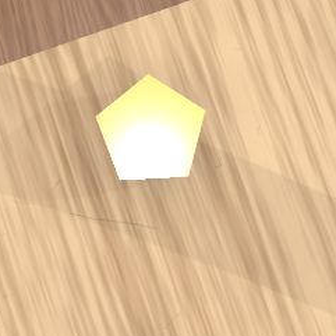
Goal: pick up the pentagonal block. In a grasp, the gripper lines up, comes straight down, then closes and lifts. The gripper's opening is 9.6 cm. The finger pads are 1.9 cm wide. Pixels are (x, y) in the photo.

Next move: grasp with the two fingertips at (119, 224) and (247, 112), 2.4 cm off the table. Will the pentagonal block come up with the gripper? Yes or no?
No
